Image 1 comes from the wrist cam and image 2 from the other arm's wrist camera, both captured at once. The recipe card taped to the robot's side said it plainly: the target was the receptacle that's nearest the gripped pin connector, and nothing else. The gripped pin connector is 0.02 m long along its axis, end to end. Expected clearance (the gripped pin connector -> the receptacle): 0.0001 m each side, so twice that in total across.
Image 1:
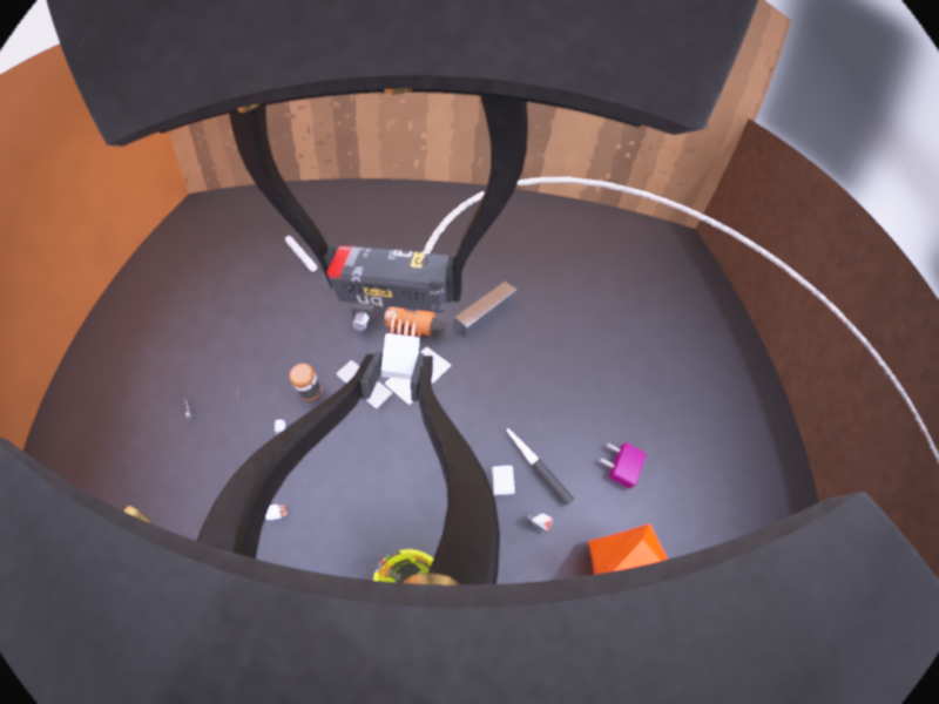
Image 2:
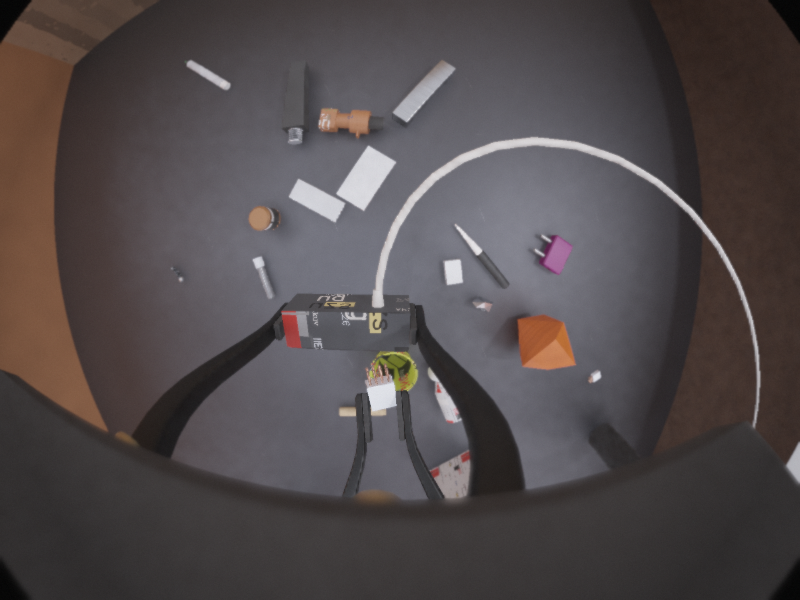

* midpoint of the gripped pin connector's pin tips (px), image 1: (403, 322)
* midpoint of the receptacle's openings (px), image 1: (413, 295)
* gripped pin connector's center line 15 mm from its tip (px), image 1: (399, 360)
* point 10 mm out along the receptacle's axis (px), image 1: (407, 317)
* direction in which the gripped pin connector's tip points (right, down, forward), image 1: [0.00, -0.90, 0.44]
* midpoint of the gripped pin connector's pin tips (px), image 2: (376, 367)
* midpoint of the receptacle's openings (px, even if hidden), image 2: (378, 344)
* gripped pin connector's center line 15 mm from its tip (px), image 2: (382, 395)
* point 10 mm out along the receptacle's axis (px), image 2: (379, 366)
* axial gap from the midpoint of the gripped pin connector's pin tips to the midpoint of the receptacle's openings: 11.4 mm
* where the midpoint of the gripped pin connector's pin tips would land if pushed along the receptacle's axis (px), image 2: (375, 343)
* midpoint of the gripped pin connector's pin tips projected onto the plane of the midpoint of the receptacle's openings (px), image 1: (410, 296)
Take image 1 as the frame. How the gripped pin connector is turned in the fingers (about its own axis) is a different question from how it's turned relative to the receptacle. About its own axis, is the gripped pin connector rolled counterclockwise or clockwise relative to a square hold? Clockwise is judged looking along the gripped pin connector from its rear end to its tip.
clockwise
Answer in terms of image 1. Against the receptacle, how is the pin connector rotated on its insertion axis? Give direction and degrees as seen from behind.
Clockwise 14°
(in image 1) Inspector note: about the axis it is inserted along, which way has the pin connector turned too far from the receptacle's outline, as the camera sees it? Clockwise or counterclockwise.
clockwise
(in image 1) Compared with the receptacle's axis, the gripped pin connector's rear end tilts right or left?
right
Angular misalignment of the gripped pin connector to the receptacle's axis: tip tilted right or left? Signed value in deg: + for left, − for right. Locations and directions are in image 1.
+8
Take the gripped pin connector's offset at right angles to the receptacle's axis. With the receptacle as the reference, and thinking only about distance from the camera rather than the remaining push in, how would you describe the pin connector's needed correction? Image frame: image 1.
Closer to the camera
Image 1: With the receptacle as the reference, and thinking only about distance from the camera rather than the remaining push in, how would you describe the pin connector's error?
Further from the camera than the target
